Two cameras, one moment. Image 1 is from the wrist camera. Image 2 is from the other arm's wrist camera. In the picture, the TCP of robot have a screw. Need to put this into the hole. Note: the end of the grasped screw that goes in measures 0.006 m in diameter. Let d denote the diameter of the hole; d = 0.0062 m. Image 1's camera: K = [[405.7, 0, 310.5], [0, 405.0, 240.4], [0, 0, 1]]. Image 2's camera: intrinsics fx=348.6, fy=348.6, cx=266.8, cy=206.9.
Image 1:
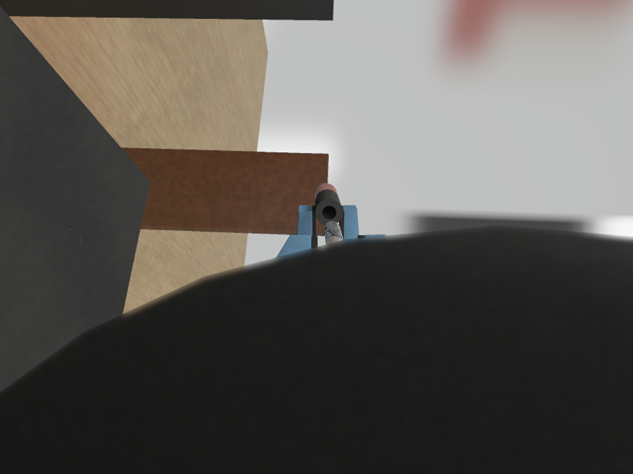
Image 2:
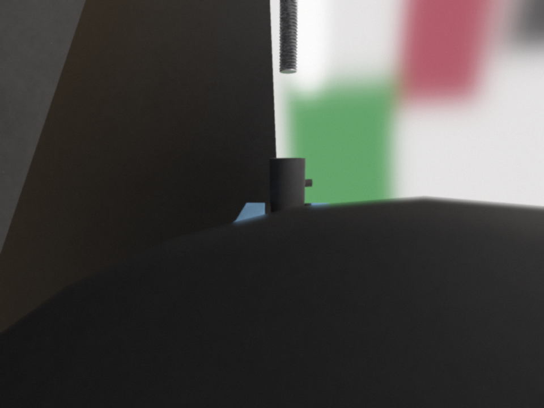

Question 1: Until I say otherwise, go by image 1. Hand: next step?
It's lined up and straight, so guide it straight in.
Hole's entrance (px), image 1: (329, 212)
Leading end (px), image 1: (332, 228)
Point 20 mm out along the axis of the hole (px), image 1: (331, 223)
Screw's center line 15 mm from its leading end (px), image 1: (334, 239)
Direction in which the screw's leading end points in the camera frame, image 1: [0.01, -0.28, 0.96]
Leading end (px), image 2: (288, 72)
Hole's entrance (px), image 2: (287, 158)
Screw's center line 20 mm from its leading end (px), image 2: (288, 4)
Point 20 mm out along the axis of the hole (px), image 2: (288, 95)
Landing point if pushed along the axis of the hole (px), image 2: (287, 158)
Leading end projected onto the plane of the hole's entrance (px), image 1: (329, 212)
